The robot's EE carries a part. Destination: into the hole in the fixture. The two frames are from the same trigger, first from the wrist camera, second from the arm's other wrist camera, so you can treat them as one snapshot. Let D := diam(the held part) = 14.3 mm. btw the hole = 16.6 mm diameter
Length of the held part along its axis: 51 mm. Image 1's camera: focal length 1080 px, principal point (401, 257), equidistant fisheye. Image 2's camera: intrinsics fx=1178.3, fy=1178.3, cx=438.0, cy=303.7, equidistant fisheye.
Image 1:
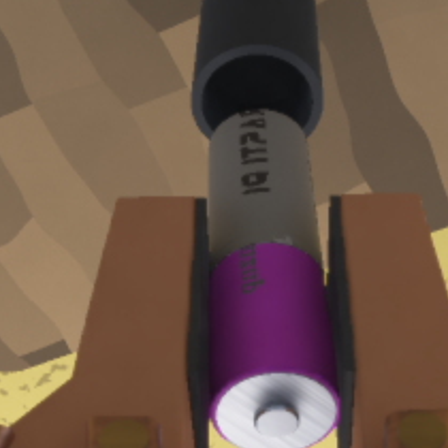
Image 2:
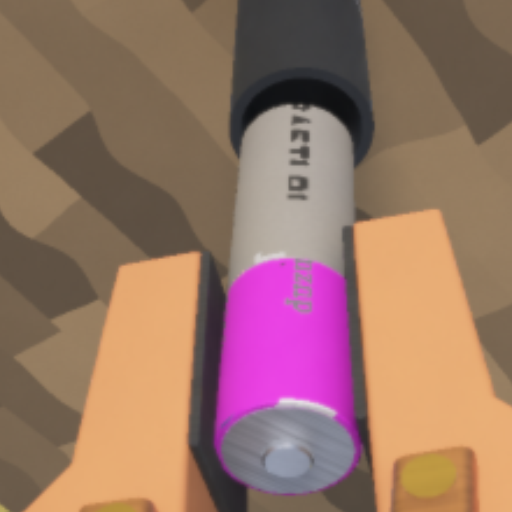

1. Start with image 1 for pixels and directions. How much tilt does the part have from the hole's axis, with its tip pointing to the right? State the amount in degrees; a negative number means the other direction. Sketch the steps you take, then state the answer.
Tip at (258, 150)
50 mm back along its center line: (276, 414)
If it were straight, that would be at (259, 414)
The difference has a component of 16.4 px to the right
At about 9.31 px/mm, that's 16.4 / 9.31 = 1.8 mm
Its rear end leans asin(1.8 / 50) = 2° that way, so its tip points to the left
Final answer: -2
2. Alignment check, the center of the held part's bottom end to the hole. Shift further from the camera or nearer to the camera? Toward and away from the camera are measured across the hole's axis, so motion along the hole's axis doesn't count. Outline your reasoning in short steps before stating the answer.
Image 1: tip at (258, 150), hole at (257, 103)
Image 2: tip at (297, 149), hole at (301, 129)
Let g be the gap along the axis, d the offset away from image 1's camera, and s the offset to the right in image 1
s ≈ 0.2 mm
In image 1 it looks 6.8 mm out along the axis: 0.53 g + 0.85 d = 6.8
In image 2 it looks 2.5 mm out along the axis: 0.56 g - 0.82 d + 0.14 s = 2.5
Solving: g = 8.4 mm, d = 2.7 mm
Final answer: Nearer
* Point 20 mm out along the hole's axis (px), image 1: (256, 182)
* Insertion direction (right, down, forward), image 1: [-0.10, -0.64, 0.76]
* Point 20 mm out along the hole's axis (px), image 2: (304, 222)
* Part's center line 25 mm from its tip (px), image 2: (292, 279)
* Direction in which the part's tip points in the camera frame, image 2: [-0.07, -0.68, 0.73]
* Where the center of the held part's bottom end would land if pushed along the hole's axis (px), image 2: (296, 113)
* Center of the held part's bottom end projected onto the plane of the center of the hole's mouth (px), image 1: (258, 118)
